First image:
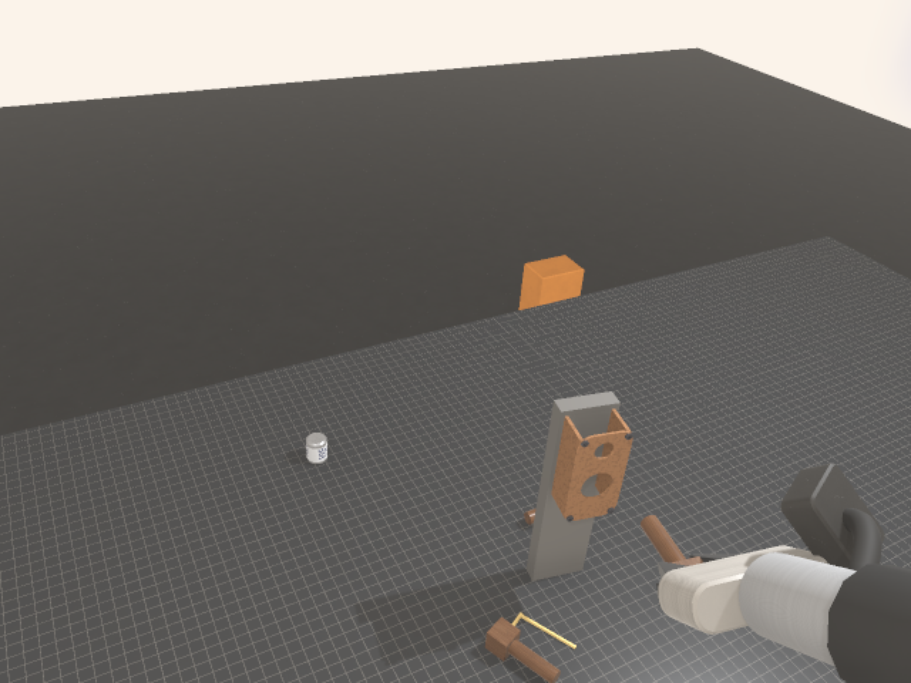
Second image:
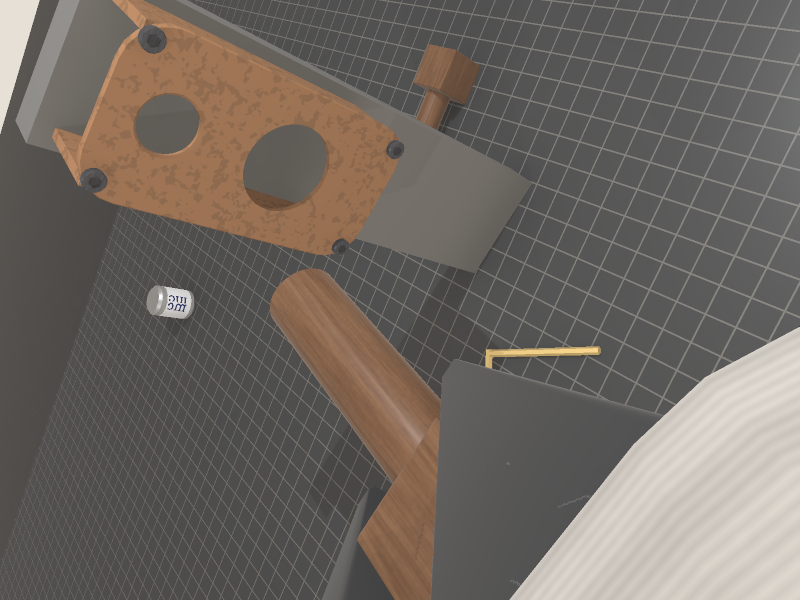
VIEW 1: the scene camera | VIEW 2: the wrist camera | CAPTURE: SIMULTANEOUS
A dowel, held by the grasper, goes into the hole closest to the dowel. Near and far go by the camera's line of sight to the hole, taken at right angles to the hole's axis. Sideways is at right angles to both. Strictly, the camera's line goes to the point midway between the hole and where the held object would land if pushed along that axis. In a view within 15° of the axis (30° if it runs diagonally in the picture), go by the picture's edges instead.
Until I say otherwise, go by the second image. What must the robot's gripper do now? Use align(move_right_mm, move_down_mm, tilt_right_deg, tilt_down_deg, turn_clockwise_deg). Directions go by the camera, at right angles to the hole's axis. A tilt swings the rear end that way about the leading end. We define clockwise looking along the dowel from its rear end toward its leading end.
align(1.0, -1.1, 1, 1, 0)
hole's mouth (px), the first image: [604, 451]
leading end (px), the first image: [648, 521]
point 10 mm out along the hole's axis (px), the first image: [609, 459]
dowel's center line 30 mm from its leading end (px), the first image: [669, 552]
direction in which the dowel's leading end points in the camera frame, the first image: [-0.31, -0.55, 0.78]
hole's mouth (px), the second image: [169, 126]
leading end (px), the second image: [303, 299]
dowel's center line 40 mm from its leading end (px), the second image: [420, 444]
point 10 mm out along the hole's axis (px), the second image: [182, 142]
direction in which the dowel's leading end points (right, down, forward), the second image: [-0.54, -0.55, 0.64]
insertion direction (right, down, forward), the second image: [-0.55, -0.56, 0.62]
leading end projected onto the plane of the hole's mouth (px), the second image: [167, 131]
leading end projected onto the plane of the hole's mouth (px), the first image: [602, 451]
